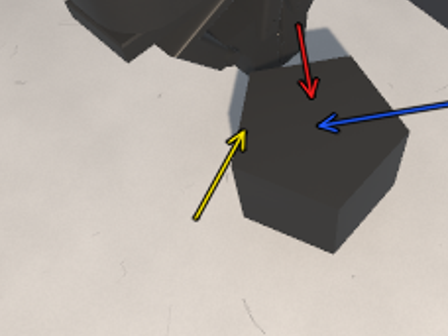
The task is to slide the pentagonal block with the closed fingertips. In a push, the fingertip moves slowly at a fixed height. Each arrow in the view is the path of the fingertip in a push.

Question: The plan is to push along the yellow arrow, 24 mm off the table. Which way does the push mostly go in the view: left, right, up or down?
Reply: up

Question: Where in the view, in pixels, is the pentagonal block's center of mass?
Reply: (315, 153)

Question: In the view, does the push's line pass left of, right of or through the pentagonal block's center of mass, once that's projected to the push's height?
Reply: Left of it

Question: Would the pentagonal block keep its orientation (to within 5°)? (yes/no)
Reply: no
